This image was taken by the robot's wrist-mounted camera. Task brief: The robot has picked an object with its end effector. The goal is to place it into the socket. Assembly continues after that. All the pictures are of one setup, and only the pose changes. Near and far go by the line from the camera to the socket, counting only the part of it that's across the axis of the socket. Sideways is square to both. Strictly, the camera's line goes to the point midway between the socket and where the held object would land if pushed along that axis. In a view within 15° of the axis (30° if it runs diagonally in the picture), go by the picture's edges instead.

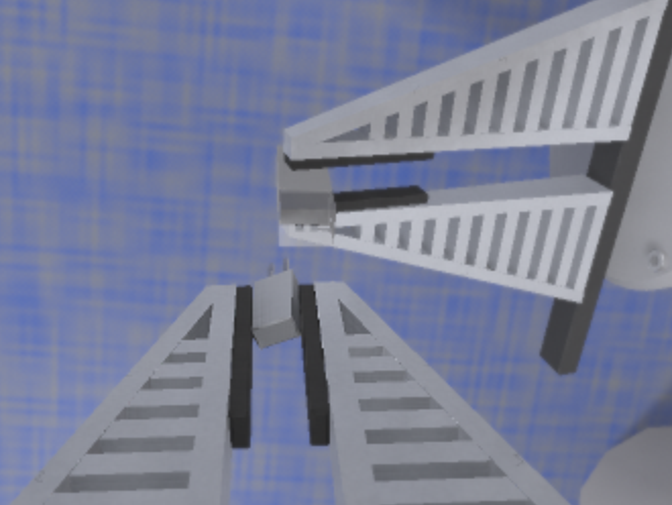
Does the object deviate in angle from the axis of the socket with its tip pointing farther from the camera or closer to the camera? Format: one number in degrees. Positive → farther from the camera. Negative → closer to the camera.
1

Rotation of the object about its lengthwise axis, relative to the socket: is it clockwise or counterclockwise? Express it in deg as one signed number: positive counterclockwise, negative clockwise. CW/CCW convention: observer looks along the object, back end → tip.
23

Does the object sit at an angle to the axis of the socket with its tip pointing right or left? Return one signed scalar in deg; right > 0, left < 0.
2

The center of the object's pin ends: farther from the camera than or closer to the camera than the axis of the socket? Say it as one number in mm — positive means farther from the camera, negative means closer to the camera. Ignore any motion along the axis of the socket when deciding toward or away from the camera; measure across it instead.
0.4
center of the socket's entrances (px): (307, 227)
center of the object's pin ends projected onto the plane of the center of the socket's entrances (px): (277, 232)
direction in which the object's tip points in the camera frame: [0.01, -0.53, 0.85]

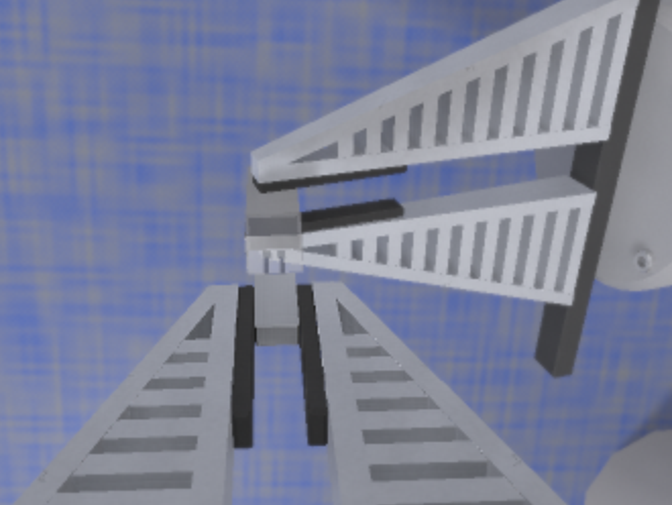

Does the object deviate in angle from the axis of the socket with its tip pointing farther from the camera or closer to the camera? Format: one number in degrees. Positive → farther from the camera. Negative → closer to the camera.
-1

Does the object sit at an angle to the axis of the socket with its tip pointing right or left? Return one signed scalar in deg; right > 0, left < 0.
0

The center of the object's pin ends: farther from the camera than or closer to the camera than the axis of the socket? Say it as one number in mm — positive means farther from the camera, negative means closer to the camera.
-2.9
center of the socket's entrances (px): (274, 254)
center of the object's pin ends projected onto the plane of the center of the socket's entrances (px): (273, 239)
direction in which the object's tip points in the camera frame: [-0.04, -0.57, 0.82]

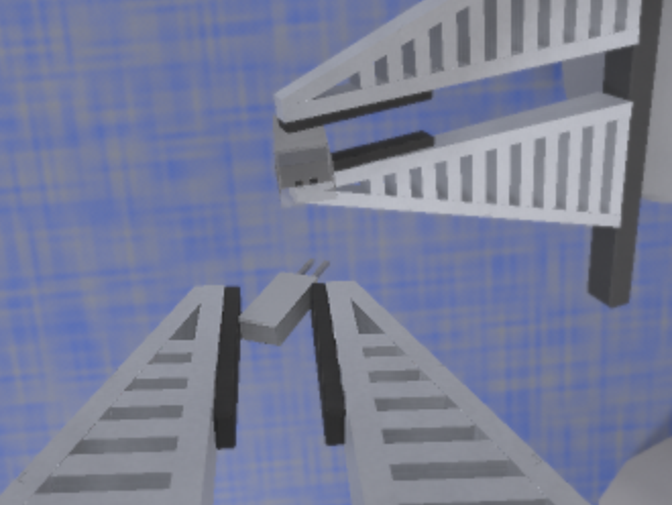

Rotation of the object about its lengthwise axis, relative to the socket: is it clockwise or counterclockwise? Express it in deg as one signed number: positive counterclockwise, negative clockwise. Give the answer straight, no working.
-3

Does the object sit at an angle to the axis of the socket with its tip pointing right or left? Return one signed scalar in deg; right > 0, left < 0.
27

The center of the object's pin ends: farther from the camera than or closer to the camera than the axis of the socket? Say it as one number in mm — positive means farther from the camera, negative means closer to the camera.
7.9
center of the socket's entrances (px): (306, 183)
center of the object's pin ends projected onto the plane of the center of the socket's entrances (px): (314, 226)
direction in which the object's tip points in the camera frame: [0.42, -0.53, 0.74]

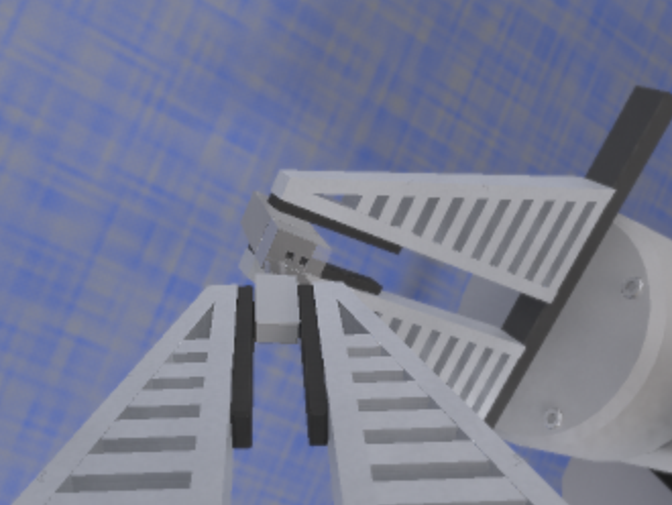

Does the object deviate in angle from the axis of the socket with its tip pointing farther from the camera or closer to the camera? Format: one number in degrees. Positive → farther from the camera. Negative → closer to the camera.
-5

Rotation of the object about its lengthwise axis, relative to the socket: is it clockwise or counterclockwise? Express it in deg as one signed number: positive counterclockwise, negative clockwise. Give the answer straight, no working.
21

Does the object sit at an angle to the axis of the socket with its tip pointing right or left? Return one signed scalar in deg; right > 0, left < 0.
11
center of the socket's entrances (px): (296, 259)
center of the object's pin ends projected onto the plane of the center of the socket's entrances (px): (273, 260)
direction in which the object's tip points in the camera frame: [-0.03, -0.53, 0.85]

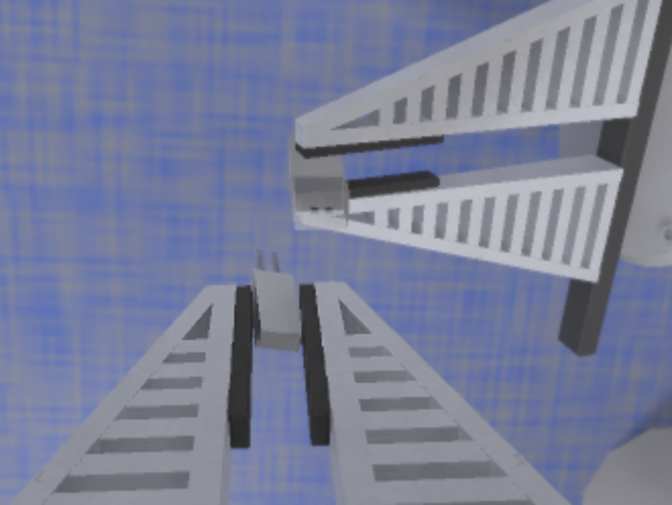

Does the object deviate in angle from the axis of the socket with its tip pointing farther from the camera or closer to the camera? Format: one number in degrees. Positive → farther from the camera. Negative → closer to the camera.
-9

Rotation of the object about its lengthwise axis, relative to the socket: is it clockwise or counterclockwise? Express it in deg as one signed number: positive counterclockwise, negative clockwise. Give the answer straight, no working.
-16

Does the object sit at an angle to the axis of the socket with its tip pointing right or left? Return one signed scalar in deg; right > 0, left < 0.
-4
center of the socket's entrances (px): (321, 211)
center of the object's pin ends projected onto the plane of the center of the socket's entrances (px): (265, 216)
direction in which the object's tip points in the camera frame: [-0.11, -0.64, 0.76]

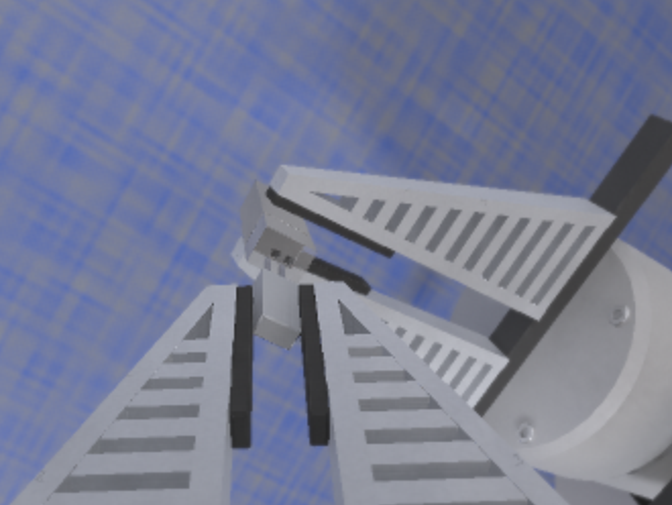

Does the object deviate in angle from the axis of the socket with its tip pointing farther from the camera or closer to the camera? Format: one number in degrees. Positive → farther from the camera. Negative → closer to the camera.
-5

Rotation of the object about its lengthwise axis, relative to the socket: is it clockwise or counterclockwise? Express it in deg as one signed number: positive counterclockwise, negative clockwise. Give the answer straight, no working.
1

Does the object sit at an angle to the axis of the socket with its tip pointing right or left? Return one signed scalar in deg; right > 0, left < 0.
5

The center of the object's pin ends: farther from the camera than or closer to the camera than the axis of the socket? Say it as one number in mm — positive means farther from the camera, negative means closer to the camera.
-1.2
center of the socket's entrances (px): (281, 257)
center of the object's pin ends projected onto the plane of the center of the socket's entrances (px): (271, 252)
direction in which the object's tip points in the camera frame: [-0.03, -0.53, 0.85]
